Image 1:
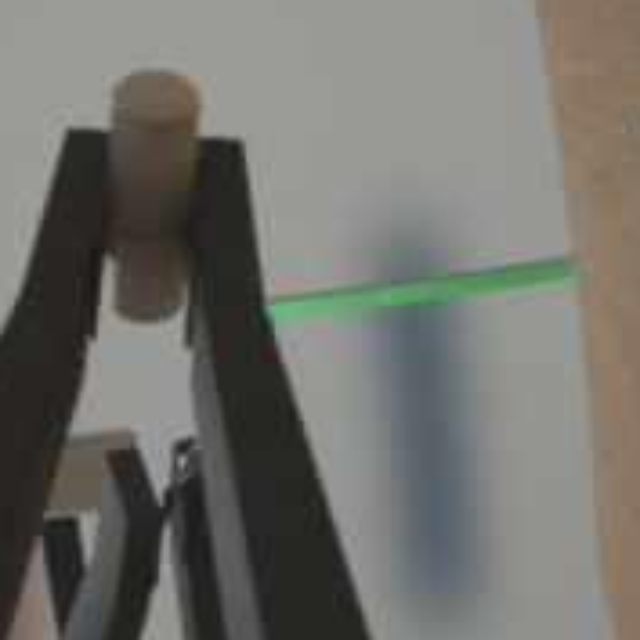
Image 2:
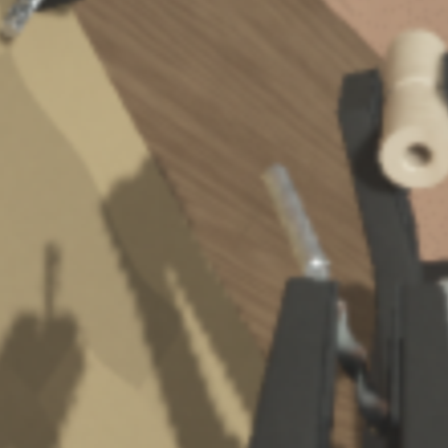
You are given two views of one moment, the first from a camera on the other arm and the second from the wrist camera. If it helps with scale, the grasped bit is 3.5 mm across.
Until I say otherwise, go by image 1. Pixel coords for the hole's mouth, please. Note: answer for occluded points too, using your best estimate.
(144, 297)

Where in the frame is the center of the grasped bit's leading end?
(267, 319)

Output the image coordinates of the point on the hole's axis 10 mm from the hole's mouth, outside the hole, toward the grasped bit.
(141, 348)

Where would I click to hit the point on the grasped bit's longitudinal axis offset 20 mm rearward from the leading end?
(218, 411)

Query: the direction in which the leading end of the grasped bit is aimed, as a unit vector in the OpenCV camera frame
[0.35, -0.85, -0.39]

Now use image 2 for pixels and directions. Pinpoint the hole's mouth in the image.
(417, 157)

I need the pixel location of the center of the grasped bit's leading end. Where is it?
(274, 174)

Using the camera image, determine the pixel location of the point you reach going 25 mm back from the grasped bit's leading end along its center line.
(319, 279)

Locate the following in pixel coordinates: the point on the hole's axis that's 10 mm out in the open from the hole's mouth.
(418, 193)

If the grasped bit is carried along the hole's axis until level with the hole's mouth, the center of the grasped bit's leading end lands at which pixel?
(281, 136)

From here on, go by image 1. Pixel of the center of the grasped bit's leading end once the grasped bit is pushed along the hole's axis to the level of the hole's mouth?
(275, 266)

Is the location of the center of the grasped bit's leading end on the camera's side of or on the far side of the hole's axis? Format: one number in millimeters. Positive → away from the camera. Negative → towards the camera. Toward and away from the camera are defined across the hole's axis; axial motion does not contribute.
10.1

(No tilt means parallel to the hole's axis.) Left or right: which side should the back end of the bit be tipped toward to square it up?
Right

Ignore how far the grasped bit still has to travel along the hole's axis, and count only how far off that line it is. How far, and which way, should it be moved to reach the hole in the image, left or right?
18.4 mm left

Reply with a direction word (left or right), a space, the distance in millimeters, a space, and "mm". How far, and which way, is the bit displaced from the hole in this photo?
right 18.4 mm

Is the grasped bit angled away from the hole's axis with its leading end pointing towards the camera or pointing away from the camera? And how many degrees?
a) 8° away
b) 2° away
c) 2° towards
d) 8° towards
a

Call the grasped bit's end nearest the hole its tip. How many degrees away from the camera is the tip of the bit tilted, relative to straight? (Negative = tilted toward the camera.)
8°
